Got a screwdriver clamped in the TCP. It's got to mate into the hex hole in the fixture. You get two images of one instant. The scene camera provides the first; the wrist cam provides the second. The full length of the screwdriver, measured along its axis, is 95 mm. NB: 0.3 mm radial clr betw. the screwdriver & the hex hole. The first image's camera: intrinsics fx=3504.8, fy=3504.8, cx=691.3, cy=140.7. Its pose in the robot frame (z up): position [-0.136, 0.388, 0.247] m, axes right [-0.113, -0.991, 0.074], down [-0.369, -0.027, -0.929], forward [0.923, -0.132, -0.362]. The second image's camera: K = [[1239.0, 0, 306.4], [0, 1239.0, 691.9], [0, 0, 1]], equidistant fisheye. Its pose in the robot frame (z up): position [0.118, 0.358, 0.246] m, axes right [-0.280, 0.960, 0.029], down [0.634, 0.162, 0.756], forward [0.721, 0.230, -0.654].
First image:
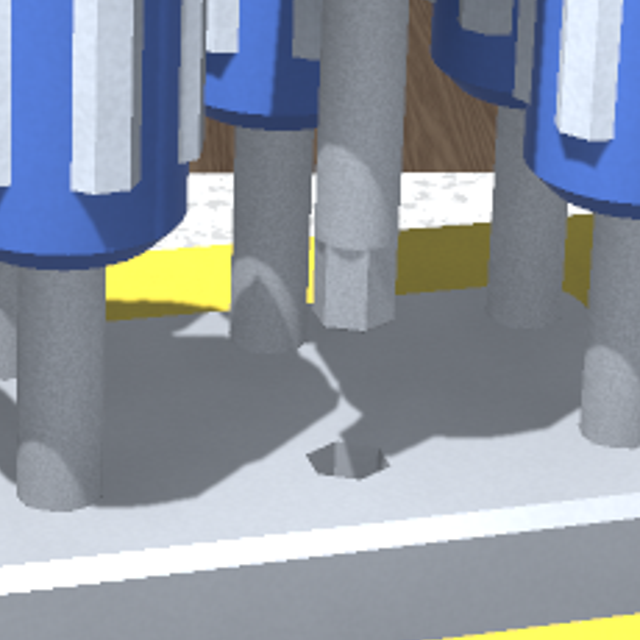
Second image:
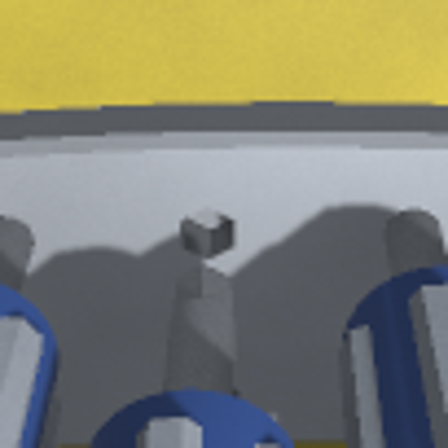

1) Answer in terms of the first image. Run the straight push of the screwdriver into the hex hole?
Yes. It's lined up and straight, so push it straight in.
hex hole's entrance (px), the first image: (348, 460)
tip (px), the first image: (352, 318)
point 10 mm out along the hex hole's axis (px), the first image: (351, 377)
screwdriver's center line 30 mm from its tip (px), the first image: (363, 57)
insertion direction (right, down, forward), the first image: [-0.07, 0.93, 0.36]
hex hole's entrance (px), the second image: (207, 233)
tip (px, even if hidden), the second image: (204, 288)
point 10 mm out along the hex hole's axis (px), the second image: (205, 264)
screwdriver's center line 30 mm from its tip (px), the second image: (196, 409)
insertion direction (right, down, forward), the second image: [-0.03, -0.76, 0.65]
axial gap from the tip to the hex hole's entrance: 17.0 mm
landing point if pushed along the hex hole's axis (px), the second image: (208, 234)
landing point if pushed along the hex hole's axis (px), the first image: (346, 460)
